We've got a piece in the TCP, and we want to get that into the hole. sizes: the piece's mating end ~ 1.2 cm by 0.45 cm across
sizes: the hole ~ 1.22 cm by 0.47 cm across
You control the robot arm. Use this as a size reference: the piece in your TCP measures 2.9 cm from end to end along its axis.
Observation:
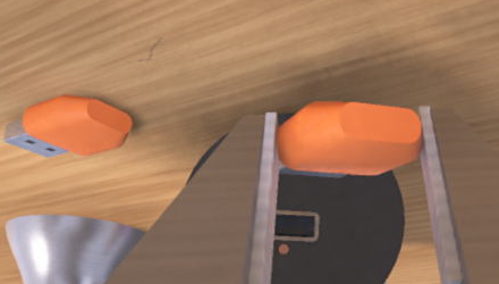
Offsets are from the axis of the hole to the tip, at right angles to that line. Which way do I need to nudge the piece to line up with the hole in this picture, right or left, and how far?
Left, 4 mm
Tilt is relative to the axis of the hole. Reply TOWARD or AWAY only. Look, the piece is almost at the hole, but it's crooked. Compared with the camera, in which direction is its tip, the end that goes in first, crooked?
AWAY
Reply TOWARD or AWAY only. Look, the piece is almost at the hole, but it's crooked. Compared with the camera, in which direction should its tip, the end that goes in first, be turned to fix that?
TOWARD
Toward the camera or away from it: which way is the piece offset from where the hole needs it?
Away
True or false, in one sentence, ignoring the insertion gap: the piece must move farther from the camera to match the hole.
False, it must not move farther from the camera.
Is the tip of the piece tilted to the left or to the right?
The tip is tilted to the left.
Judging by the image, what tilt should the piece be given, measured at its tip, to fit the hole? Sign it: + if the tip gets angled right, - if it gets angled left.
18°
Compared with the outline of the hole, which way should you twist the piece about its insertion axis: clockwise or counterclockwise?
Twist it clockwise.
